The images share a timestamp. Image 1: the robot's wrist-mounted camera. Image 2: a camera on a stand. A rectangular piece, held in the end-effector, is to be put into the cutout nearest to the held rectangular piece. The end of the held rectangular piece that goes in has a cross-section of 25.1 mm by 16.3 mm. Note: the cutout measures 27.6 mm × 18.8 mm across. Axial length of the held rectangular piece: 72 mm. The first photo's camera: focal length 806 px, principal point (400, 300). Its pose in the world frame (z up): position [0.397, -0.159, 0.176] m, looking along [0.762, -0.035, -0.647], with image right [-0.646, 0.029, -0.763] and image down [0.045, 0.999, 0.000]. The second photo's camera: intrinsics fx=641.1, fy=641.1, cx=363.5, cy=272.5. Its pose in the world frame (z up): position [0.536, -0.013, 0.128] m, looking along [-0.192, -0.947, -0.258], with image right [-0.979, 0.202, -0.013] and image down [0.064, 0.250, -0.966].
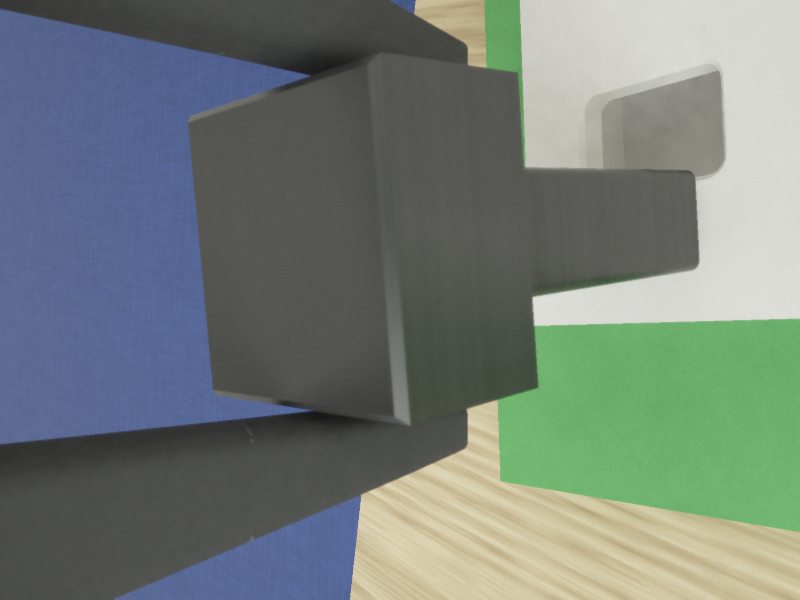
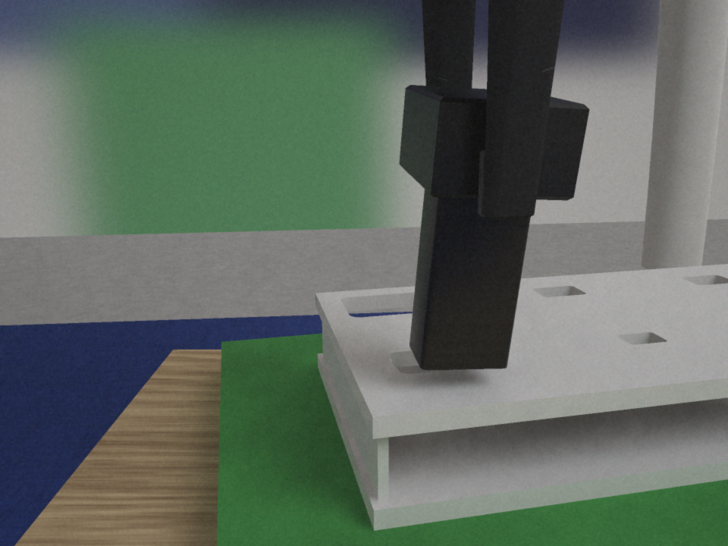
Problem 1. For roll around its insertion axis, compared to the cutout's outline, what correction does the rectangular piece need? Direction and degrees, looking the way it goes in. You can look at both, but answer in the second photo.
Counterclockwise 2.6°

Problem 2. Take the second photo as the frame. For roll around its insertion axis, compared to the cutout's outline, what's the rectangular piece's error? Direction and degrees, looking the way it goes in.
Clockwise 2.6°

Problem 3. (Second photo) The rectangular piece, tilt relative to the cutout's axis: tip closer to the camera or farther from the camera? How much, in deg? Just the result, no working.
farther, 4.7°

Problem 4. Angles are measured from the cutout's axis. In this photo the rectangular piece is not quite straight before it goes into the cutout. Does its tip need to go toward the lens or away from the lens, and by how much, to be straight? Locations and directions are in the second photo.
Toward the lens, 4.7°

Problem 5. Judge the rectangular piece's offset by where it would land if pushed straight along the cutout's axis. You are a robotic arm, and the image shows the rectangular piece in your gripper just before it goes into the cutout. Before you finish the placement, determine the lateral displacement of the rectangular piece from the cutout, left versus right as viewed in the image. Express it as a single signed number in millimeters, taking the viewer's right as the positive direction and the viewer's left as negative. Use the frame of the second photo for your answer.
+6 mm

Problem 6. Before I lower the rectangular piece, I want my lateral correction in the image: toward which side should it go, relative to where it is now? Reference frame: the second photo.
The left.

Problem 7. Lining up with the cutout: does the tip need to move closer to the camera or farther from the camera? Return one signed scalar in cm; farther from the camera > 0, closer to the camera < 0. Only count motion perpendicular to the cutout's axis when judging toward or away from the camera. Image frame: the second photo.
+1.6
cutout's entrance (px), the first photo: (646, 131)
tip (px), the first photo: (627, 225)
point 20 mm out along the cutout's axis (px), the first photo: (576, 115)
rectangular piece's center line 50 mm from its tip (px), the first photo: (422, 240)
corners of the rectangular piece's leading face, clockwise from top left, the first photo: (562, 185), (695, 168), (700, 270), (568, 274)
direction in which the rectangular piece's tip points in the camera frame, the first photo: [0.72, -0.10, 0.69]
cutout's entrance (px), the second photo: (436, 357)
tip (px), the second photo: (457, 355)
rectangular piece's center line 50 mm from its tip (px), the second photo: (478, 183)
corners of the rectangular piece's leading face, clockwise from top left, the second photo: (408, 343), (489, 342), (509, 368), (421, 370)
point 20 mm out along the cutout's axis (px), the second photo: (437, 296)
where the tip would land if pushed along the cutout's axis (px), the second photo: (456, 379)
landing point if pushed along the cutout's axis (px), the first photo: (651, 227)

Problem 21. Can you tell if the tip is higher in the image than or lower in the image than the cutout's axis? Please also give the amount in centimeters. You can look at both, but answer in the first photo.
lower, 1.6 cm

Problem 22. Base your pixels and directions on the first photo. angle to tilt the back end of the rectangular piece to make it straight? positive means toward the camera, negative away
-4.9°
